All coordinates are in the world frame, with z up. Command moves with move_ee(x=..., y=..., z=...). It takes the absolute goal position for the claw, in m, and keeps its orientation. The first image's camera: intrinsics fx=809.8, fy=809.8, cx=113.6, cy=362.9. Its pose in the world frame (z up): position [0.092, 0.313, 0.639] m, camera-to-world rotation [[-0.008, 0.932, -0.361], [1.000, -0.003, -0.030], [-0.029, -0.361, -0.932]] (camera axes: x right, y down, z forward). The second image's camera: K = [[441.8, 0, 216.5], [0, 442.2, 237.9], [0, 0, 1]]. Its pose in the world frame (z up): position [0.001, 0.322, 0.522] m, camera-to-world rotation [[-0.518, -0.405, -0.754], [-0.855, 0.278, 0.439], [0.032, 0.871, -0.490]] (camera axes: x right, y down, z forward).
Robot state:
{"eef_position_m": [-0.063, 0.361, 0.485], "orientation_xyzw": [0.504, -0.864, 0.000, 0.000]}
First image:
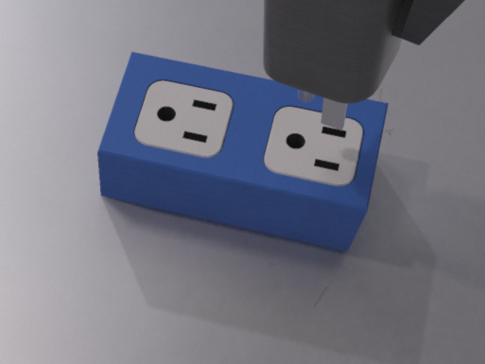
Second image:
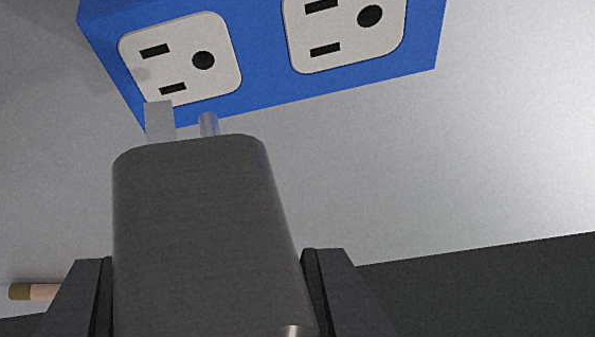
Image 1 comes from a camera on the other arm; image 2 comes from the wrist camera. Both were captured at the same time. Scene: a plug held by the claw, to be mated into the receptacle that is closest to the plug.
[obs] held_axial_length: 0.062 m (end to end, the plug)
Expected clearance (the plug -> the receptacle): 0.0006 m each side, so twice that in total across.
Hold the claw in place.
move_ee(x=-0.063, y=0.361, z=0.485)
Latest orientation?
[0.504, -0.864, 0.000, 0.000]
